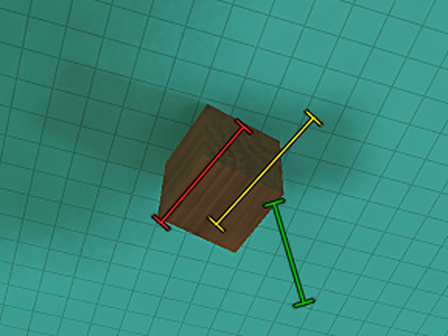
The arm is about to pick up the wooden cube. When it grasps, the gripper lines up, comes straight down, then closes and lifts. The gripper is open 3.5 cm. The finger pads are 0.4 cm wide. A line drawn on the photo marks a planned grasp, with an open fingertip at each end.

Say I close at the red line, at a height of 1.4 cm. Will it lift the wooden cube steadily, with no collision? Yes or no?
Yes
